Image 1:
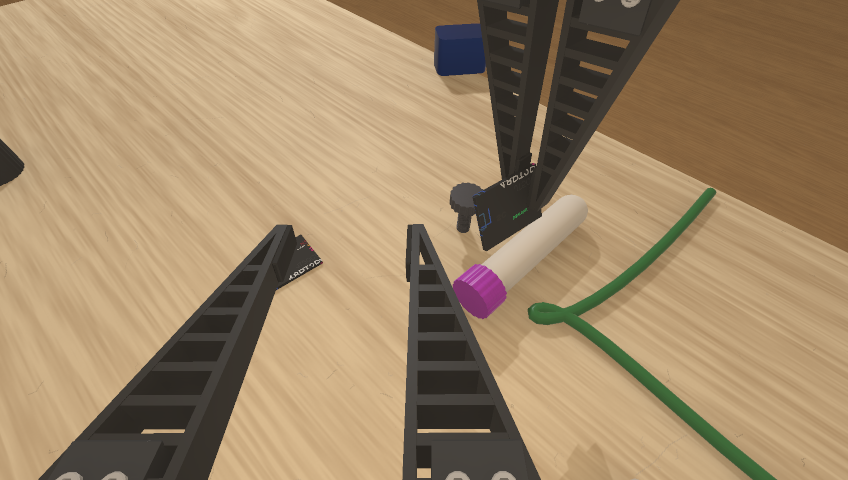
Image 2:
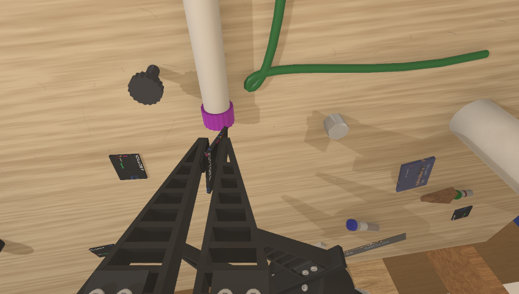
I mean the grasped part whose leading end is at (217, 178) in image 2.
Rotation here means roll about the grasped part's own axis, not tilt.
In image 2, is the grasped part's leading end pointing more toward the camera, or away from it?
away

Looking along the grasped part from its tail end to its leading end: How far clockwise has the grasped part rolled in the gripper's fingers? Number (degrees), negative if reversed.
18

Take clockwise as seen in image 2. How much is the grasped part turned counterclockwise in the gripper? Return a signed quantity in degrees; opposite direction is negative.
-18

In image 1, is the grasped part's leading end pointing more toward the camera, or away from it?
toward
